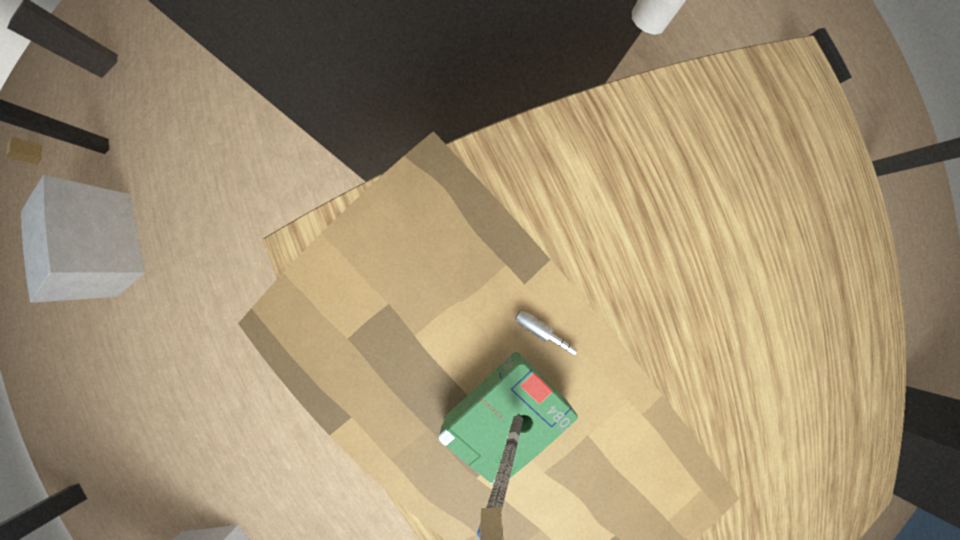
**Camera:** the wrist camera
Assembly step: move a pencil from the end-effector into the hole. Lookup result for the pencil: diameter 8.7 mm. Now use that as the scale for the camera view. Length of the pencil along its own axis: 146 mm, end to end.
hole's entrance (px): (523, 423)
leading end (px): (519, 414)
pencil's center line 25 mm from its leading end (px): (515, 427)
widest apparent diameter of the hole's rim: 19 px
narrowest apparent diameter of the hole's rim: 17 px
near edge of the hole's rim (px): (520, 415)
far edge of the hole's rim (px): (526, 431)
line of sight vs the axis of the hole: 24.8°
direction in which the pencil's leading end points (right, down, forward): [0.19, -0.02, 0.98]
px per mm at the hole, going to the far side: 1.1
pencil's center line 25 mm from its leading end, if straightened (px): (523, 426)
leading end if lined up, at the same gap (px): (523, 425)
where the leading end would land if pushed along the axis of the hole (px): (518, 412)
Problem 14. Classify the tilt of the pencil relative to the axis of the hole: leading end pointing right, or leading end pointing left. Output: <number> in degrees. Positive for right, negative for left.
11.8
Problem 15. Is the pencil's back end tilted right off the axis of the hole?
no
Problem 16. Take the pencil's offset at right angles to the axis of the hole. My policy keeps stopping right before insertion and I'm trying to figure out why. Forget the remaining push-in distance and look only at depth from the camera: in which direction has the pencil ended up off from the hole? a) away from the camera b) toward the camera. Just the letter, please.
b
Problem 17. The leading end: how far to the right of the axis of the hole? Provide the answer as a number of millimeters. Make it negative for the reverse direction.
-1.0
